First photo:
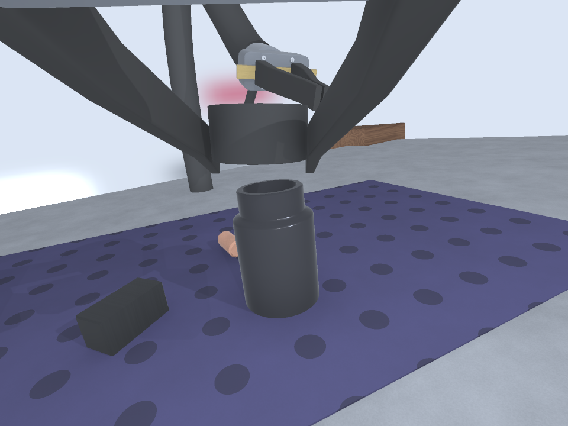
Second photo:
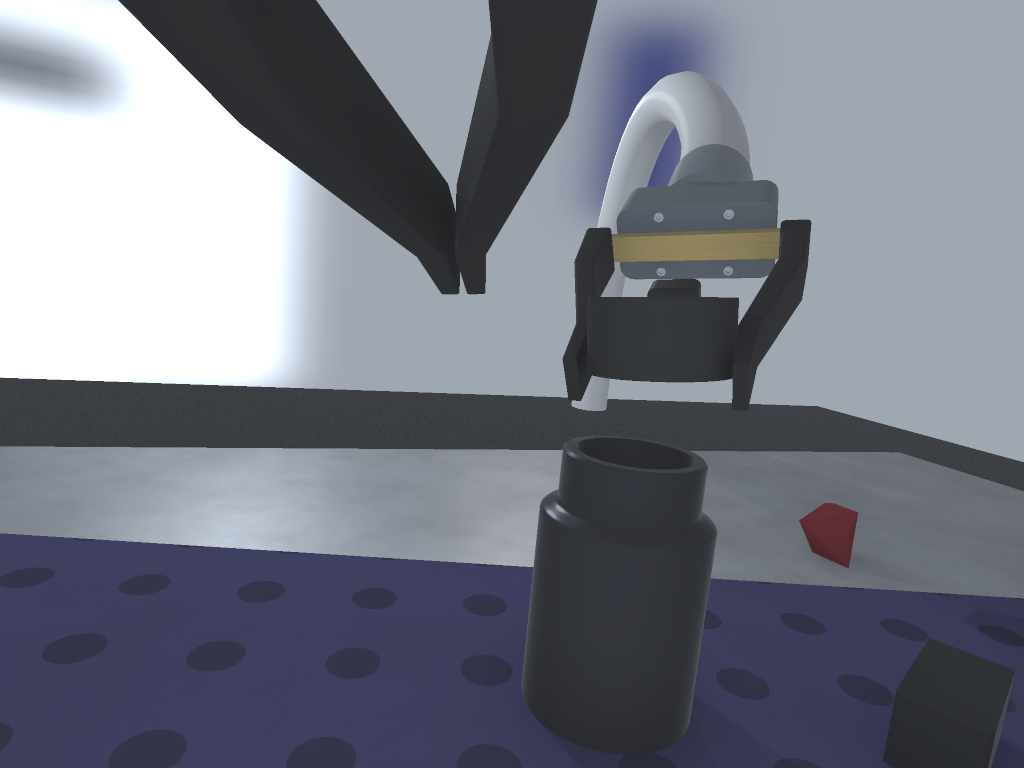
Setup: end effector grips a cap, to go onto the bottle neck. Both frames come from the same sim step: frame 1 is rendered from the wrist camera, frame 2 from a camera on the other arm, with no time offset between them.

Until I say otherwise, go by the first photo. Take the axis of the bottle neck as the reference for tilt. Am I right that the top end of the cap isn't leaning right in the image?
No
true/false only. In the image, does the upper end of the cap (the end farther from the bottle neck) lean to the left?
false
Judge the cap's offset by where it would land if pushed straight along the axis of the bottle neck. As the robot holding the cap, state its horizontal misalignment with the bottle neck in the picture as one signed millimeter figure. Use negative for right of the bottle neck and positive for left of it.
+4 mm
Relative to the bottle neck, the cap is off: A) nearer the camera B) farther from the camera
A
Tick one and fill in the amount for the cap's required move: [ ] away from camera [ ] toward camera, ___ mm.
Away from camera, 32 mm
